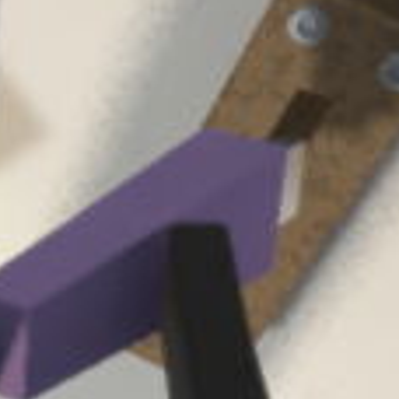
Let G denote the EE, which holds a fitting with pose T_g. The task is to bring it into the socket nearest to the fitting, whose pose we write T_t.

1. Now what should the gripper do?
Swing the fitting's rear end 21.1° right and 6.0° farther from the camera, pivoting on its leading end. Twist it 23.2° clockwise, as seen from its rear end. Move the fitting 1.1 mm right and 1.7 mm closer to the camera. Then push it straight in.
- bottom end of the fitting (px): [283, 171]
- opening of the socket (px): [301, 122]
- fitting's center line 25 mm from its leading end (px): [207, 217]
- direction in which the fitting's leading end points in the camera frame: [0.58, -0.30, 0.76]
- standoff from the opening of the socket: 15.2 mm
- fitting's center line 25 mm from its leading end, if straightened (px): [266, 251]
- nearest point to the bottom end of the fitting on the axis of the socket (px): [292, 163]
